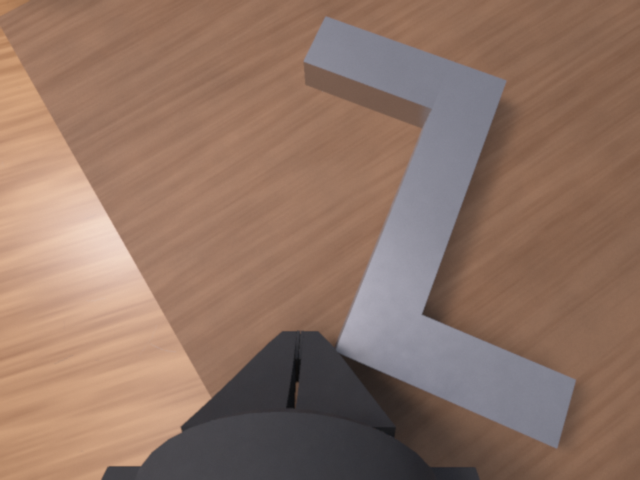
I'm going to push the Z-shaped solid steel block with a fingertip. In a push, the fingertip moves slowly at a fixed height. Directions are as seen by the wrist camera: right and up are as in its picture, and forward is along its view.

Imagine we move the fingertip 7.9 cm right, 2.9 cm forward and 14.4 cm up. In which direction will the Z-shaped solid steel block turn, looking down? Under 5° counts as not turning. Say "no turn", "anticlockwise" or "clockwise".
clockwise

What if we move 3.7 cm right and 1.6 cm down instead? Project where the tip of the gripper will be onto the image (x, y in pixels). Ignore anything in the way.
(388, 379)

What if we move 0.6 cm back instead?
(300, 346)

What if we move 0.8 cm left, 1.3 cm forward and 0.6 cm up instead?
(285, 322)

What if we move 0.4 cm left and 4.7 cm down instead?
(291, 451)
